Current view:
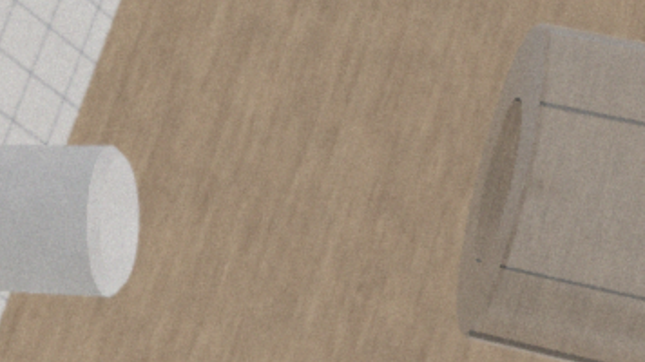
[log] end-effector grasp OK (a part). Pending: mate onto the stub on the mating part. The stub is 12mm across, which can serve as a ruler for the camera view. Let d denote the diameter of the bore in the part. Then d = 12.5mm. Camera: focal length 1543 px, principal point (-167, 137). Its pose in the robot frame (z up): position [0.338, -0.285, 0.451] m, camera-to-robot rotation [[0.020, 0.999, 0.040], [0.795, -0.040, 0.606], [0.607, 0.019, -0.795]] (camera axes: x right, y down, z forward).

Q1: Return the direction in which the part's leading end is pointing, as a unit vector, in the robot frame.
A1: [-0.23, -0.58, -0.78]
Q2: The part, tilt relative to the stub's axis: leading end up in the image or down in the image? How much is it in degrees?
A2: Up, 12°
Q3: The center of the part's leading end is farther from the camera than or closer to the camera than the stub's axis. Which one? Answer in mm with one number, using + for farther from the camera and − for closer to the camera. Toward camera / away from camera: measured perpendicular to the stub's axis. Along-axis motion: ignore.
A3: 3.8
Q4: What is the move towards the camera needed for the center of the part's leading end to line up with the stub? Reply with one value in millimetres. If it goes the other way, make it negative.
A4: 3.8
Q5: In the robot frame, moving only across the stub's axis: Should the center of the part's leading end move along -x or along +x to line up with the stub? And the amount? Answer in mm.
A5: +x, 3.3 mm
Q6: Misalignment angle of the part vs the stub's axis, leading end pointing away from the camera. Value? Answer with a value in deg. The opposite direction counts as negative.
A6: -12
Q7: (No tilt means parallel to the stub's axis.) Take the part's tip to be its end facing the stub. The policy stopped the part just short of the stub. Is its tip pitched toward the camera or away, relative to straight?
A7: Its tip is pitched toward the camera.
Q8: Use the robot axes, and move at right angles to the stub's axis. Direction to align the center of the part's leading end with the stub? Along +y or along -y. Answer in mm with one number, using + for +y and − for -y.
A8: -3.7
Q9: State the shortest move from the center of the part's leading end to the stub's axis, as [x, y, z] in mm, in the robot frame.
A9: [3.3, -3.7, 1.8]
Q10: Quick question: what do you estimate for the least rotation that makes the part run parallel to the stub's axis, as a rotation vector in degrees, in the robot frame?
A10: [11, -12, 6]
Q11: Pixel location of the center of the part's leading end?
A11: (497, 180)
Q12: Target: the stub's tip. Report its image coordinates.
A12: (120, 221)
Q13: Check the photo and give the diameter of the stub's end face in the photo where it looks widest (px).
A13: 131 px
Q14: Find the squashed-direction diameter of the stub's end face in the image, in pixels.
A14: 38 px
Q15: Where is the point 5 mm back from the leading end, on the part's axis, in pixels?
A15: (570, 195)
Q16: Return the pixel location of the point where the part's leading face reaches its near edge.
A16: (524, 185)
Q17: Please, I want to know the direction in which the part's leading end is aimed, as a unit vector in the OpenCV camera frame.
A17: [-0.94, -0.22, 0.26]
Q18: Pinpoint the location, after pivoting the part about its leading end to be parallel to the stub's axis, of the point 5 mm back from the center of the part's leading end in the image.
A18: (573, 180)
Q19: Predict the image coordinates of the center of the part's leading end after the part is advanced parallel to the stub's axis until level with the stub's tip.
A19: (134, 175)
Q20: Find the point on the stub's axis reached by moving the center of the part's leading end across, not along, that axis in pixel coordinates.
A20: (493, 230)
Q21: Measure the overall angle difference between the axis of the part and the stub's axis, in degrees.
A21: 17°
